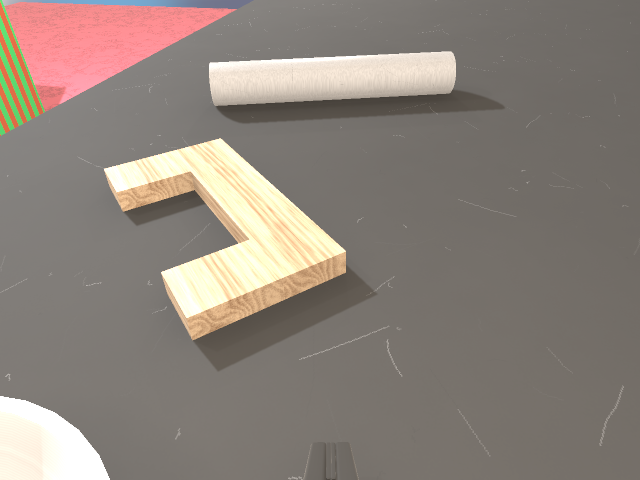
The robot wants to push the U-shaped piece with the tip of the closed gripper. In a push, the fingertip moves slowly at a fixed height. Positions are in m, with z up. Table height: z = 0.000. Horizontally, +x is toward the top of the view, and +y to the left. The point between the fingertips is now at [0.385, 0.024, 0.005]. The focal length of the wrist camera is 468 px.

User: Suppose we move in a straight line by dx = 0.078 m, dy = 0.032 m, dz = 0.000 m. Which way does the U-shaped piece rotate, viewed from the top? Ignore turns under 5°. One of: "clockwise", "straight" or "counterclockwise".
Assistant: straight
